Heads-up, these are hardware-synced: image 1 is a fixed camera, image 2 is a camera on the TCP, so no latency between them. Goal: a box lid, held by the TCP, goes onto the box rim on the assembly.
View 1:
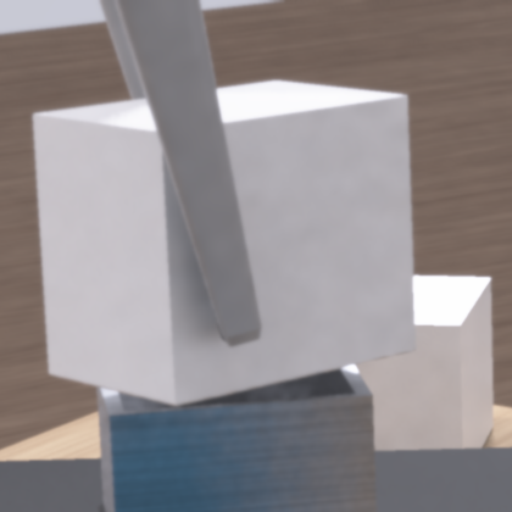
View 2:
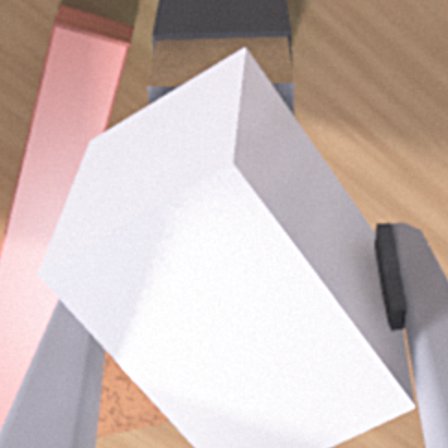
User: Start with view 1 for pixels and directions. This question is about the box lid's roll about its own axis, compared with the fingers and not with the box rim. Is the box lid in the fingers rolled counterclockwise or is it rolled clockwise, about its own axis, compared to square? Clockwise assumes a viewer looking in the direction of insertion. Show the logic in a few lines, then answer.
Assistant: Across its leading end, its midline runs from (110, 390) to (350, 338)
Square in the fingers, that would run from (80, 374) to (385, 352)
So it's rolled about 32° counterclockwise
So: counterclockwise
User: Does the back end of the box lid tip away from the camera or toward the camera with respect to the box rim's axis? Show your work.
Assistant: Leading end at (234, 363)
30 mm back along its center line: (223, 121)
If it were straight, that would be at (224, 123)
The difference has a component of 2.5 px away from the camera
At about 1.56 px/mm, that's 2.5 / 1.56 = 1.6 mm
Its back end leans asin(1.6 / 30) = 3° that way, so its leading end points toward the camera
So: away
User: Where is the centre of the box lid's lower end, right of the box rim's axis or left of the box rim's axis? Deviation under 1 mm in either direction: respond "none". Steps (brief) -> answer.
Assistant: Leading end at (234, 363), box rim at (232, 383)
Gap along the axis ≈ 3.3 mm
Pushed straight on, it lands at (235, 389)
Its miss has a component of 3.4 px right
Scale that way ≈ 8.12 px/mm
Offset = 3.4 / 8.12 = 0.4 mm
So: none
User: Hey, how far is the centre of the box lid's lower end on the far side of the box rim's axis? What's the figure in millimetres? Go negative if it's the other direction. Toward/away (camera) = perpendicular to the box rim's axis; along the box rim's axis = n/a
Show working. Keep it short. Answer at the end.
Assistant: View 1: leading end at (234, 363), box rim at (232, 383)
View 2: leading end at (245, 199), box rim at (226, 189)
Let g be the gap along the axis, d the offset away from view 1's camera, and s the offset to the right in view 1
s ≈ 0.4 mm
In view 1 it looks 2.5 mm out along the axis: 0.96 g + 0.28 d = 2.5
In view 2 it looks 2.7 mm across the axis (right is positive): -1.0 d + 0.06 s = 2.7
Solving: g = 3.4 mm, d = -2.7 mm
So: -2.7
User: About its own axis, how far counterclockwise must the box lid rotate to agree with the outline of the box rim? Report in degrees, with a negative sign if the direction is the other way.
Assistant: -32
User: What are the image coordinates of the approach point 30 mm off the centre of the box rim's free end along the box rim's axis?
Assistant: (221, 146)
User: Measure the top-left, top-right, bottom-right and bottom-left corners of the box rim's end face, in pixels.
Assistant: (95, 372), (347, 353), (373, 395), (109, 415)
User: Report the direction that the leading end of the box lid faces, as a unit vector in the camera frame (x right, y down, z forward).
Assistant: [0.03, 0.98, 0.22]
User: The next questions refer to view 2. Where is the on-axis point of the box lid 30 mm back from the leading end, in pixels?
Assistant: (235, 332)
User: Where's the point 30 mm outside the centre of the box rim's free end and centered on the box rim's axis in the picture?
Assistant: (225, 316)
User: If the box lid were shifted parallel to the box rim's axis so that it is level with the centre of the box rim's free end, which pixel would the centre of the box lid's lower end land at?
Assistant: (245, 188)
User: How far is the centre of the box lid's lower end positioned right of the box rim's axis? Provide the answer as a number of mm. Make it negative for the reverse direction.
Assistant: 2.7
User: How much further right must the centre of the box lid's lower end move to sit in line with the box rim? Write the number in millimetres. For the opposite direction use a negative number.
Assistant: -2.7
